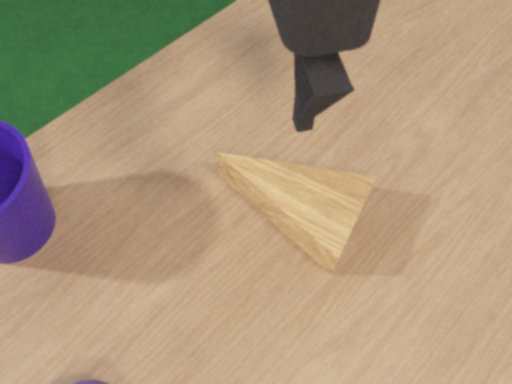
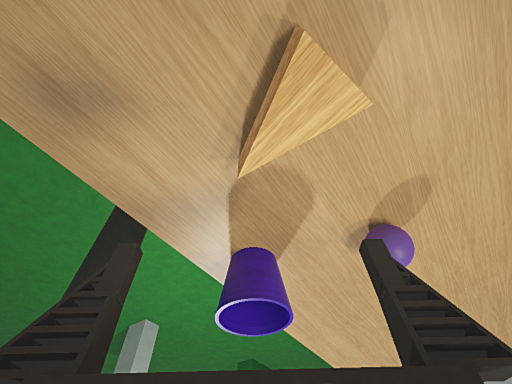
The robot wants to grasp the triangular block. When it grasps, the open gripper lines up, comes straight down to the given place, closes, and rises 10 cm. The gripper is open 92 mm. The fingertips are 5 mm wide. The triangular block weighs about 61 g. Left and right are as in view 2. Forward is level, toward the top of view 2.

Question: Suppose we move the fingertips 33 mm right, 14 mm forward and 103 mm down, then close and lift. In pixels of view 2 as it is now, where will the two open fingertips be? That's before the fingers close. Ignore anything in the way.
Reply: (230, 116) and (363, 115)

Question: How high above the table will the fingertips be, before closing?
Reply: 25 mm

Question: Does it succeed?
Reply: Yes
